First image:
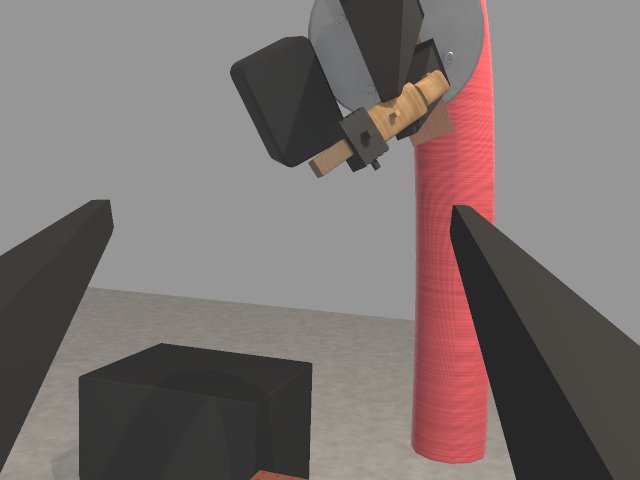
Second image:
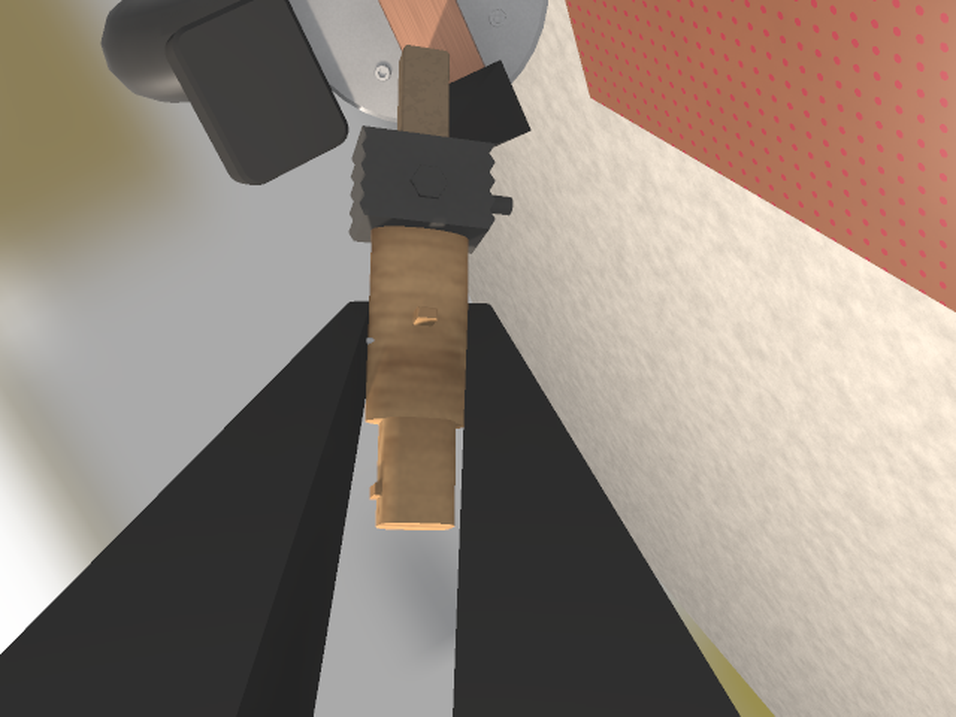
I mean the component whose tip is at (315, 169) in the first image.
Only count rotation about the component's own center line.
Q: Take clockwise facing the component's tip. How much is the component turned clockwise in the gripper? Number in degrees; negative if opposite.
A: -15.0
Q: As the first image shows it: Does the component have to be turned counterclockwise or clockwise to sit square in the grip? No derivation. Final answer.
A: Clockwise
